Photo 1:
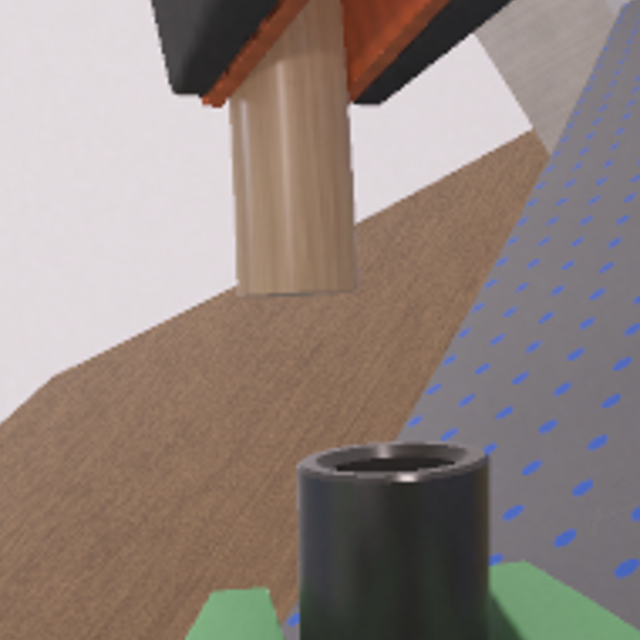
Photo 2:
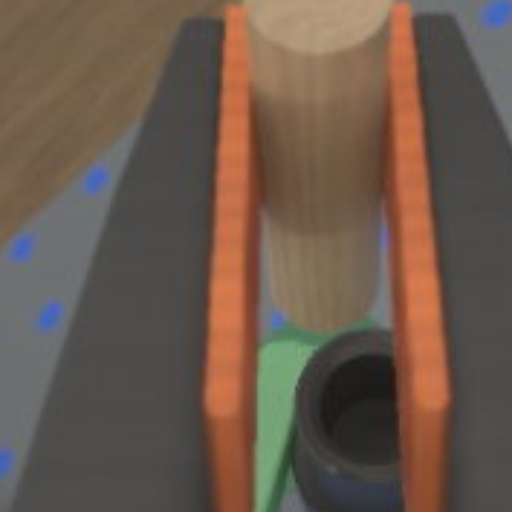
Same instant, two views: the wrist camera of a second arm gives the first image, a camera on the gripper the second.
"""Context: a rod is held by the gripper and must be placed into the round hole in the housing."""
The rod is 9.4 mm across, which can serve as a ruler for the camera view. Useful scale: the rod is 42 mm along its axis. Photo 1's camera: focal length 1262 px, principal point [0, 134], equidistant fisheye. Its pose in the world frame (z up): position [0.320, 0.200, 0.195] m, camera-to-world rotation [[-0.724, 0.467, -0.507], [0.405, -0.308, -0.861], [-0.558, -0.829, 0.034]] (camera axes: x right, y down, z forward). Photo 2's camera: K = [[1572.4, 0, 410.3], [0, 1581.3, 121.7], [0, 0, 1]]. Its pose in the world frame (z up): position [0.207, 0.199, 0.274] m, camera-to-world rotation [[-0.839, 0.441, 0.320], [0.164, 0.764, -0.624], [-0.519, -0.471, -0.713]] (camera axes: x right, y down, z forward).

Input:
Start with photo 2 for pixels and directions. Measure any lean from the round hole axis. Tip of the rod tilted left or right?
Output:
Left
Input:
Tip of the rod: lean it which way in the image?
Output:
Right
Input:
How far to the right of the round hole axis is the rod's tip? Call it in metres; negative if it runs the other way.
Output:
-0.0026
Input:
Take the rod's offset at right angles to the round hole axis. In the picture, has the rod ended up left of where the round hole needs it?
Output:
Yes
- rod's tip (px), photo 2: [325, 281]
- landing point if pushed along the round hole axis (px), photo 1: [304, 452]
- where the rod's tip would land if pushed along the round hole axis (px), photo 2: [333, 329]
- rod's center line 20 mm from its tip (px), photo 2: [322, 166]
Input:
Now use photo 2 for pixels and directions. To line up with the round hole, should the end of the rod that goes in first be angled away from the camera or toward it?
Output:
away
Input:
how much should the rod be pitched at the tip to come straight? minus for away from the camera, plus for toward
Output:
-3°
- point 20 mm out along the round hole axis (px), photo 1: [381, 185]
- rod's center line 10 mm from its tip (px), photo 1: [292, 164]
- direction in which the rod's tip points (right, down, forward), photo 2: [-0.04, 0.51, 0.86]
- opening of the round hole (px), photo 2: [372, 402]
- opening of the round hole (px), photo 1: [393, 457]
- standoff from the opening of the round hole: 0.0122 m
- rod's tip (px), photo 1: [298, 294]
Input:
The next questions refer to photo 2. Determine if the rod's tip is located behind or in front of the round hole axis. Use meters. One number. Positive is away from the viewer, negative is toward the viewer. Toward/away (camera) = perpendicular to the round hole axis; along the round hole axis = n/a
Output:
+0.0074
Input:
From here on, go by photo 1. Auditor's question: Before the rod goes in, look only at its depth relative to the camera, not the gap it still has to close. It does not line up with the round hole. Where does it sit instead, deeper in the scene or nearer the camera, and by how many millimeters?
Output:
Deeper in the scene, 4.0 mm
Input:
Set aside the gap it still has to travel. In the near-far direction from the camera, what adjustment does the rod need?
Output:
Move it nearer the camera.
